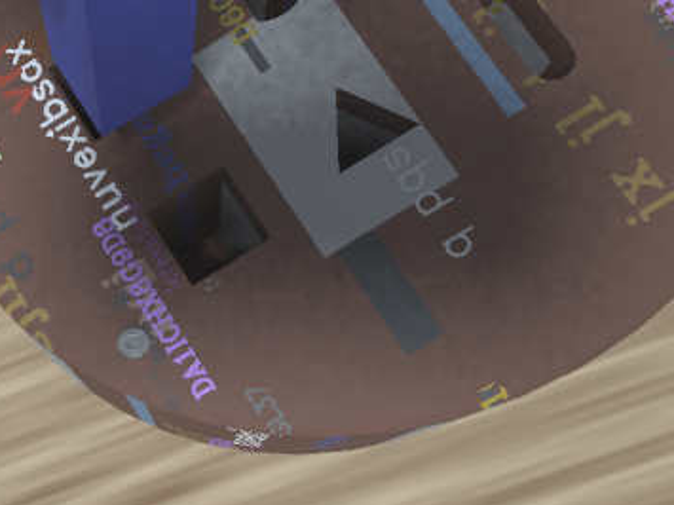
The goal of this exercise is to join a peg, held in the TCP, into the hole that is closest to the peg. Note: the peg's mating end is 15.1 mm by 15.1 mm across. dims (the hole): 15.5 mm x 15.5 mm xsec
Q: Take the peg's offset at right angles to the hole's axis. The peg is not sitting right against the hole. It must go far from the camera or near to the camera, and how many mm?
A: Far from the camera, by 5.6 mm.

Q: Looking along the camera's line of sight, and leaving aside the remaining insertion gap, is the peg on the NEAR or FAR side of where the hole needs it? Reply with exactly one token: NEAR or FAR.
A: NEAR

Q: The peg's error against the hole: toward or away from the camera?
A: Toward

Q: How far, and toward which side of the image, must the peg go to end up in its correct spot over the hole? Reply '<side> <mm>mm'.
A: left 1.5mm

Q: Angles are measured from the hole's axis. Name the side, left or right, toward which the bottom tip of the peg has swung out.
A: left
